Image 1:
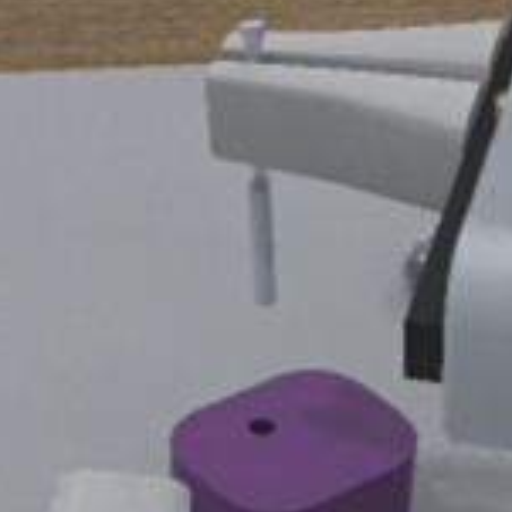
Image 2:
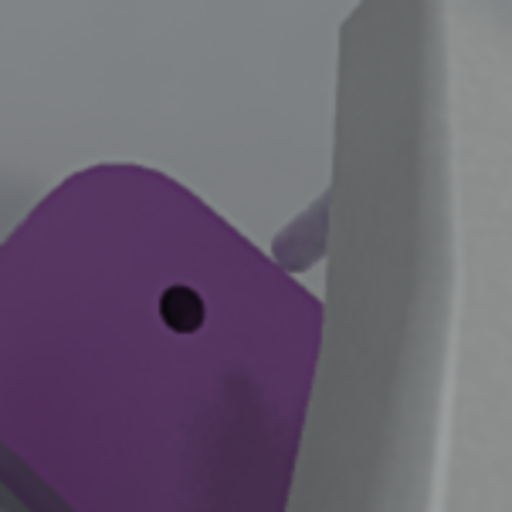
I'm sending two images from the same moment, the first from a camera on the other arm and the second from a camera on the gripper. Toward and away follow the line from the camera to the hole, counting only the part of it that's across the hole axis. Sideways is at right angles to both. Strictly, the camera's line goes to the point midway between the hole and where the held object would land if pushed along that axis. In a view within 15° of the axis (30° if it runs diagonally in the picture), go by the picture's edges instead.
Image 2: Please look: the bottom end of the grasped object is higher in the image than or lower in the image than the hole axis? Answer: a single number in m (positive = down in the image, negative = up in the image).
0.000

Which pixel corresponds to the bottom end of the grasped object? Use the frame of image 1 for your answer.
(265, 301)

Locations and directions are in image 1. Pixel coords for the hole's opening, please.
(262, 427)

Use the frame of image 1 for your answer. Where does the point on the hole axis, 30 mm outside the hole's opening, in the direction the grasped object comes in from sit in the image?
(268, 288)

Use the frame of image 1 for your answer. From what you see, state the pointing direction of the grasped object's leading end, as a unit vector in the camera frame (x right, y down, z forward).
[0.08, 0.74, 0.67]

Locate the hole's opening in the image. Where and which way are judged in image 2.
(182, 309)

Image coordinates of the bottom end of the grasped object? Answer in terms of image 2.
(291, 252)

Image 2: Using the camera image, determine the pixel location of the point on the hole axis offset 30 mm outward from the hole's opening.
(298, 250)

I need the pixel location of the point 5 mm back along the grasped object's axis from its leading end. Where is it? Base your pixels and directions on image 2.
(311, 236)

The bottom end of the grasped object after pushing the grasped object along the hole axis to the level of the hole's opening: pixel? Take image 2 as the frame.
(189, 303)

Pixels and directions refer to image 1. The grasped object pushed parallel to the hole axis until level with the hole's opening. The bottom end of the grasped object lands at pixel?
(259, 423)
